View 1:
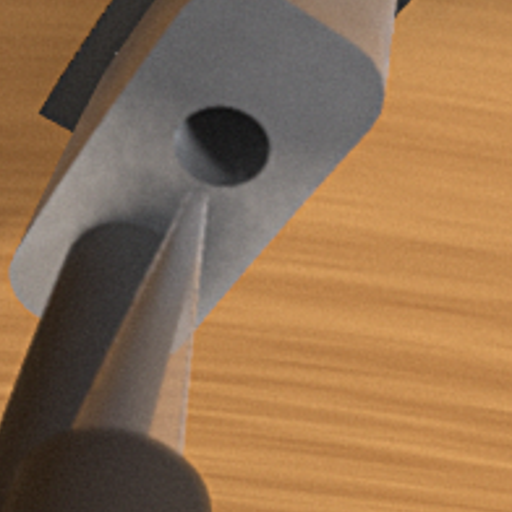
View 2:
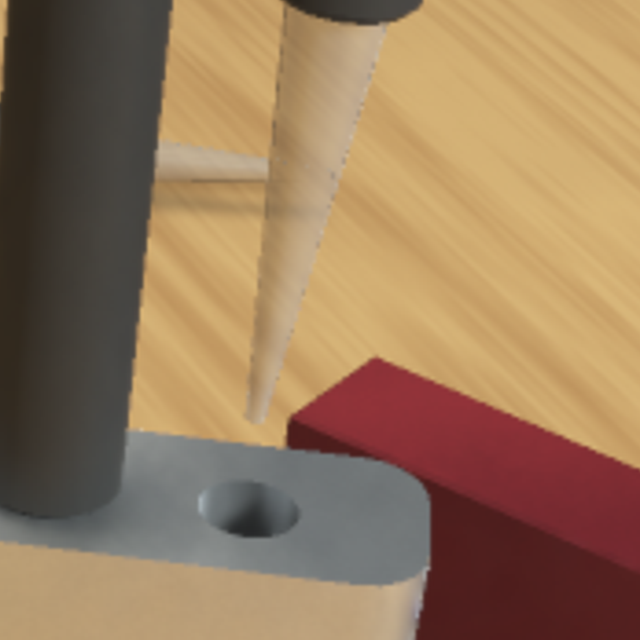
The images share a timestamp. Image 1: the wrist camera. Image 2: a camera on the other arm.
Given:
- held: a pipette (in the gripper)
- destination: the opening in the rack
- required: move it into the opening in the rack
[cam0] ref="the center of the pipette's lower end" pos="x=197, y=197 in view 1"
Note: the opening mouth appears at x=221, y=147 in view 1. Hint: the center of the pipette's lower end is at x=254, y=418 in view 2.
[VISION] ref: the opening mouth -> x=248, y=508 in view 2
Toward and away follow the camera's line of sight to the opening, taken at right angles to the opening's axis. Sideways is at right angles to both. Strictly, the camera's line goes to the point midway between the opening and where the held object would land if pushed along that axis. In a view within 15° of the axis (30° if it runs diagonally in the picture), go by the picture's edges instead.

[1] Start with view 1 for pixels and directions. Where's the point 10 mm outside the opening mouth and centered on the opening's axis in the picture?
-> x=206, y=196

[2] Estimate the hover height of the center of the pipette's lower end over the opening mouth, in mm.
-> 10

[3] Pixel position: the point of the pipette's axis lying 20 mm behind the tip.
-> x=164, y=308

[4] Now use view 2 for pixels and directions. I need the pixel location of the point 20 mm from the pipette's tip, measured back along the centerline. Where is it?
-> x=291, y=236

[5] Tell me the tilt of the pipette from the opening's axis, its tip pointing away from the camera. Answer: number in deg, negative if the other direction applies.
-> -1

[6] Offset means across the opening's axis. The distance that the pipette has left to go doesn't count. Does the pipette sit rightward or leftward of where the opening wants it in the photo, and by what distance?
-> Leftward, 1 mm

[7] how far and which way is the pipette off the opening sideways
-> 1 mm left

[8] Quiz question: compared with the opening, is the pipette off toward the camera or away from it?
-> Away from it

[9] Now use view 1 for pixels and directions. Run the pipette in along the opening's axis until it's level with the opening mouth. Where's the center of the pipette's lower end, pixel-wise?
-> x=213, y=148

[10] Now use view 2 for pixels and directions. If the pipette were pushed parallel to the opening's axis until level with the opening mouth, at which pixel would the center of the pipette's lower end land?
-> x=242, y=504

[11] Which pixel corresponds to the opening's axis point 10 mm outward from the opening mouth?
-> x=260, y=423
